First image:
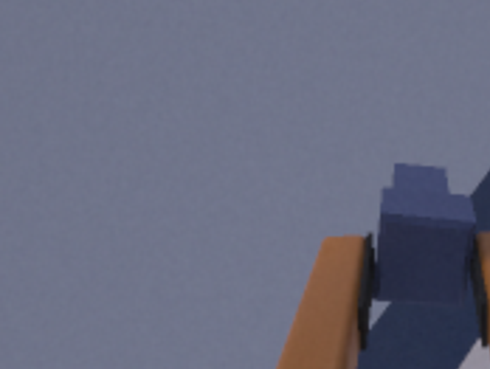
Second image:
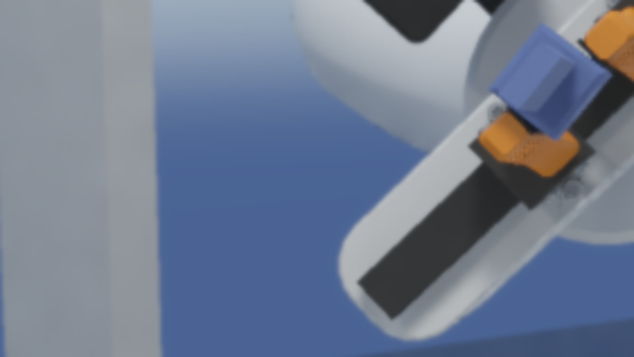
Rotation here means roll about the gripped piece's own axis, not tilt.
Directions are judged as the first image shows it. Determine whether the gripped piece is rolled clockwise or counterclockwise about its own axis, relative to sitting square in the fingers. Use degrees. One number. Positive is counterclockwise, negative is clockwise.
-7.8
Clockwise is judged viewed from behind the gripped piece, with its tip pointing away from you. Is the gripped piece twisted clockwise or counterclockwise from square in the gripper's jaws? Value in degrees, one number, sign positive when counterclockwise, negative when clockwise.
-7.8
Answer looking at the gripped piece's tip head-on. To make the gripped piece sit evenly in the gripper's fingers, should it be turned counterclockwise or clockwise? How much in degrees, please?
clockwise, 7.8 deg
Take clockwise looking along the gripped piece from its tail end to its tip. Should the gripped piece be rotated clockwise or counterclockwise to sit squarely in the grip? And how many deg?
counterclockwise, 7.8 deg
